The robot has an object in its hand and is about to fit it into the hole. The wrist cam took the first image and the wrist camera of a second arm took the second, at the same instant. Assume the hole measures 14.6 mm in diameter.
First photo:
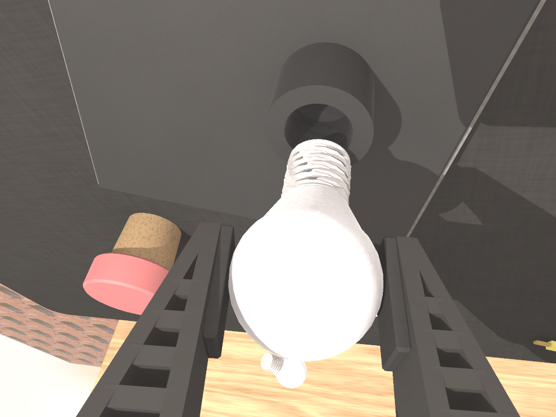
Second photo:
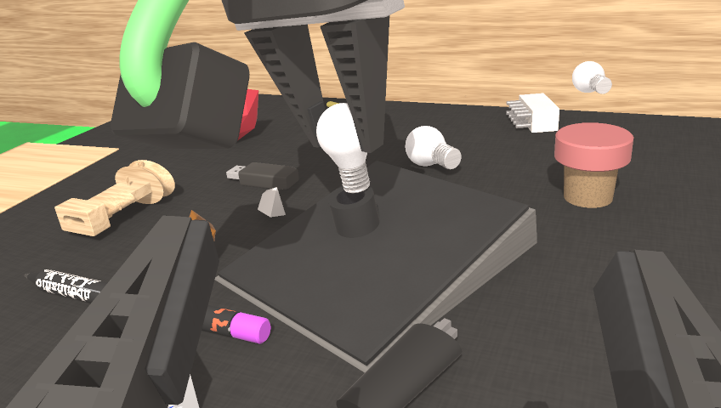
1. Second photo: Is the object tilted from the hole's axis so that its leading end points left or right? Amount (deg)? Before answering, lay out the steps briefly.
Leading end at (356, 186)
30 mm back along its center line: (344, 132)
If it were straight, that would be at (344, 133)
The difference has a component of 0.9 px right
At about 2.12 px/mm, that's 0.9 / 2.12 = 0.4 mm
Its back end leans asin(0.4 / 30) = 1° that way, so its leading end points left
Answer: left, 1°

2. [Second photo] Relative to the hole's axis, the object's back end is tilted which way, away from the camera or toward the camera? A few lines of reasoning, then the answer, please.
If it were straight, the object would be seen about 59° from end-on
It's seen about 61° from end-on
Its back end leans 61 - 59 = 2° away from the camera, so its leading end points toward the camera
Answer: away

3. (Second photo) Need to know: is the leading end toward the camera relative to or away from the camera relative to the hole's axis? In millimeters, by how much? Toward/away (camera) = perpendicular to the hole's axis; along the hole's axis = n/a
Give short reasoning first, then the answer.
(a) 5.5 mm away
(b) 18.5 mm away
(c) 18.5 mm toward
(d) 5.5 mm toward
The second photo: leading end at (356, 186), hole at (350, 195)
The first photo: leading end at (319, 161), hole at (318, 133)
Let g be the gap along the axis, d the offset away from the second photo's camera, and s the offset to the right in the second photo
s ≈ 4.1 mm
In the second photo it looks 3.9 mm out along the axis: 0.85 g + 0.52 d = 3.9
In the first photo it looks 1.3 mm across the axis (right is positive): 0.74 d - 0.67 s = 1.3
Solving: g = 1.2 mm, d = 5.5 mm
Answer: a
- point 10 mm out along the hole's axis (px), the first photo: (313, 164)
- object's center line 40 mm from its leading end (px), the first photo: (298, 332)
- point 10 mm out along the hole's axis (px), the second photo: (346, 178)
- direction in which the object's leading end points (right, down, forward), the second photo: [0.18, 0.84, 0.51]
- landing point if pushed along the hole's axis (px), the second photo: (357, 188)
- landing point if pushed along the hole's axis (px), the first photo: (320, 158)

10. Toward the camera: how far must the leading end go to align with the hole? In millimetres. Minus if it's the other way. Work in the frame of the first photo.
+6.7

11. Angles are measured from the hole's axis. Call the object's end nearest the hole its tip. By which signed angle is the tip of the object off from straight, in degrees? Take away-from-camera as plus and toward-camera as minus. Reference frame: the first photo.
-2°

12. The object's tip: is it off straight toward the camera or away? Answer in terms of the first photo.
Toward, by 2°.
